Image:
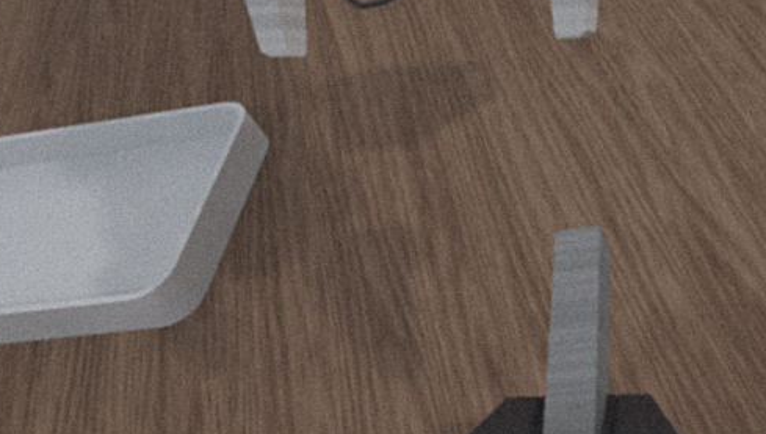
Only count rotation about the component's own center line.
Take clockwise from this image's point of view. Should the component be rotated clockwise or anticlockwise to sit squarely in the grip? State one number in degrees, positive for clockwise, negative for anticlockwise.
11
